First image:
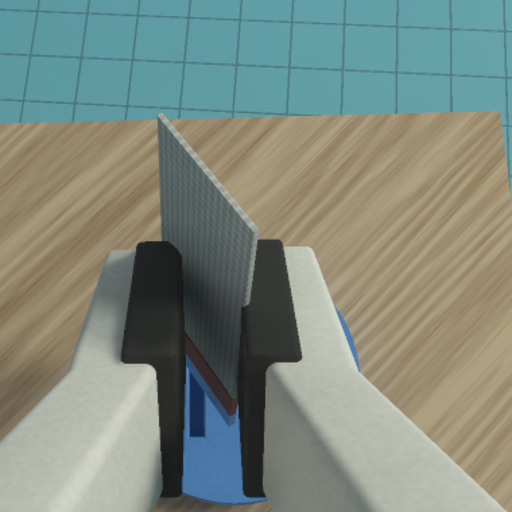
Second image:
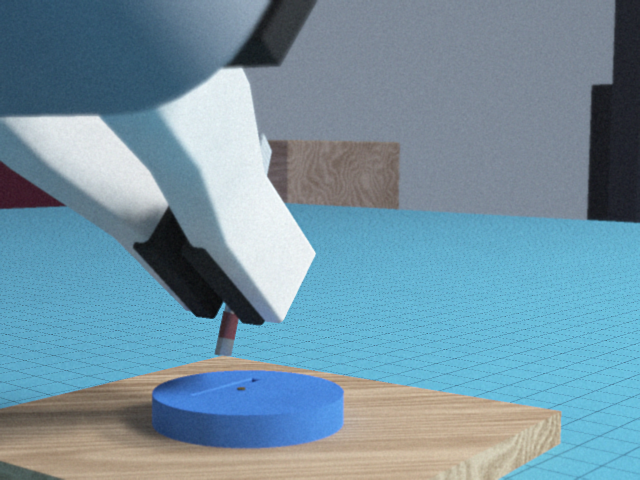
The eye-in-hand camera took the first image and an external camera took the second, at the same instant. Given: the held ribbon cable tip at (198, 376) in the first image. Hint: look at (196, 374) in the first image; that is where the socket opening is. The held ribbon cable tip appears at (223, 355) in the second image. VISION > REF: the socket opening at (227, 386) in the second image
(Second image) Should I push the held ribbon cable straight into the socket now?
No. Tilt the held ribbon cable's top 11 degrees left and 10 degrees closer to the camera, pivoting on its tip. Turn it 32 degrees clockwise, as seen from its top. Move the held ribbon cable 1 mm right and 2 mm farther from the camera. Then slide it straight in.
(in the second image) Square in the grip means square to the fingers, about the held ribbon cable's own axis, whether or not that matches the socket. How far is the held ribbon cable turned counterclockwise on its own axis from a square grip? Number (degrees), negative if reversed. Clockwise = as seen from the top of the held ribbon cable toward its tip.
32
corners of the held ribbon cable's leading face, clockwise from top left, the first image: (163, 332), (169, 329), (234, 423), (228, 426)
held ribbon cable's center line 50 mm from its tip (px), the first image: (205, 180)
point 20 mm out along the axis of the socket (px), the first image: (193, 347)
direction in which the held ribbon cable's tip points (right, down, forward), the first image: [0.02, 0.53, 0.85]
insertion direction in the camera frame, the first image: [0.06, 0.29, 0.96]
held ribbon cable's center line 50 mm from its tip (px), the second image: (264, 149)
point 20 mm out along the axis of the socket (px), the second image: (227, 303)
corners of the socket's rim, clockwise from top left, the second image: (191, 394), (252, 378), (260, 379), (200, 396)
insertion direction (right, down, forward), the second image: [-0.01, 1.00, 0.09]
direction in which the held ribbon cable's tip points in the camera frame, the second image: [-0.19, 0.98, -0.11]
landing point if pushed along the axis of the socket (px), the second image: (223, 388)
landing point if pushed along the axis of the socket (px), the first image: (198, 386)
